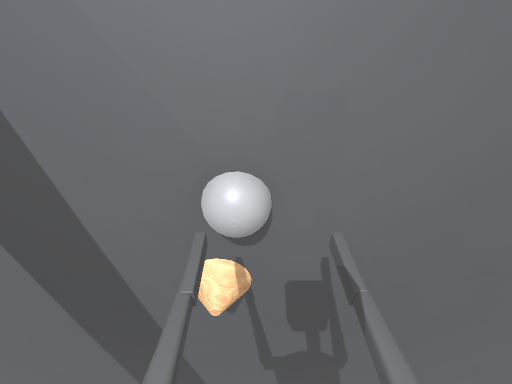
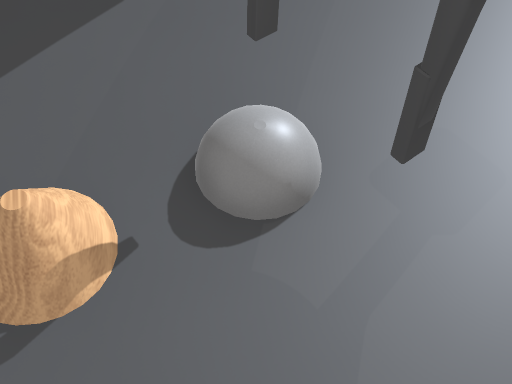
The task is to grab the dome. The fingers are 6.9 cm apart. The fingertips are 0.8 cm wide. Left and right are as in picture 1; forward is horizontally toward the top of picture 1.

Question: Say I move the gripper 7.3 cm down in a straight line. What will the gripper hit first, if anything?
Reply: The dome
